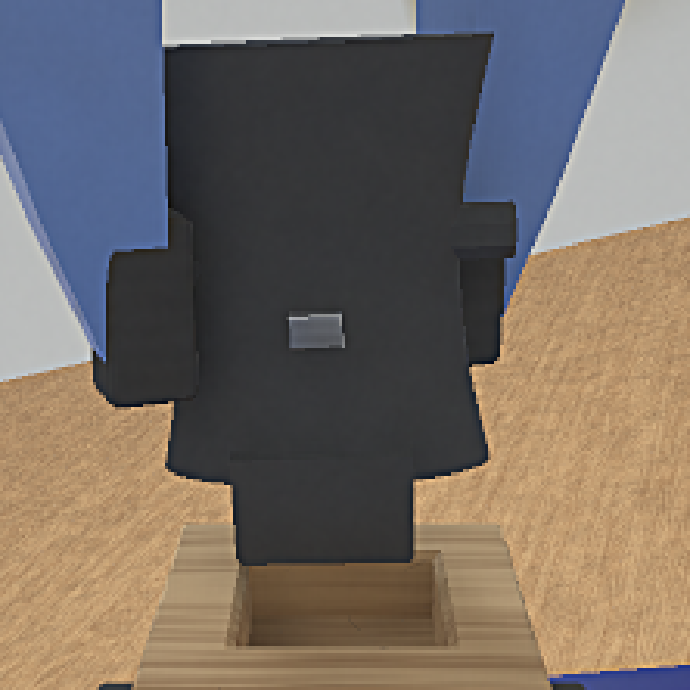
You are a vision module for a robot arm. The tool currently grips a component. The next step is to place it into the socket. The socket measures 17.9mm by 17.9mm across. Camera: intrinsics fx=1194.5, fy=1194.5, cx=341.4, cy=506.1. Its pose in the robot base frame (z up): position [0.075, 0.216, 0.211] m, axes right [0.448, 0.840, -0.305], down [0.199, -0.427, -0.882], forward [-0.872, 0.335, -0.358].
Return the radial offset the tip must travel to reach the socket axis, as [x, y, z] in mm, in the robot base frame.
[6.0, -2.0, -0.4]
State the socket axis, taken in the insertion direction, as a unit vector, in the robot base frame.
[-0.15, -0.27, -0.95]
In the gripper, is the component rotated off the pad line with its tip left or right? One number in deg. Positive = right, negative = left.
2
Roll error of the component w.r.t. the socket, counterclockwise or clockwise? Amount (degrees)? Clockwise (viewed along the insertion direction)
clockwise, 2 deg
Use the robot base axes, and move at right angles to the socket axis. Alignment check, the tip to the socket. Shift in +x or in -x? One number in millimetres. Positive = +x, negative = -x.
6.0
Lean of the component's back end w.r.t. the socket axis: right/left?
left
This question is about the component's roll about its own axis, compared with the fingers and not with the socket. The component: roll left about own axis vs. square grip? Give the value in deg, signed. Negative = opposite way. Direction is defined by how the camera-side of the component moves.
25
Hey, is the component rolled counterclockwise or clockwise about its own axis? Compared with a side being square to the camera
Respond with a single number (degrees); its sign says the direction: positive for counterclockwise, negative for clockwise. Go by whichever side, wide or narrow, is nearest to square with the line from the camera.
-3
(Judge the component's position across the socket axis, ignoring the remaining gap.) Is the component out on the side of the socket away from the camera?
Yes
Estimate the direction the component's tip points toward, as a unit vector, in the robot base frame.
[-0.14, -0.23, -0.96]
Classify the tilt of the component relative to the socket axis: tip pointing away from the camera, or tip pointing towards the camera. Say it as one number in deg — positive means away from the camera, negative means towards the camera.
0
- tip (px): (329, 529)
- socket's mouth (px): (341, 594)
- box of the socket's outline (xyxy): [234, 553, 449, 642]
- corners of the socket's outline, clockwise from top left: (249, 553), (433, 553), (449, 642), (234, 642)
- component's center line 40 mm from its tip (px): (309, 78)
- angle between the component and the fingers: 2 deg
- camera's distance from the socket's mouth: 10.8 cm
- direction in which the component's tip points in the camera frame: [0.04, 0.92, 0.39]
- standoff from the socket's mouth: 3.7 mm
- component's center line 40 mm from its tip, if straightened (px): (328, 77)
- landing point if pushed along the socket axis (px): (330, 565)
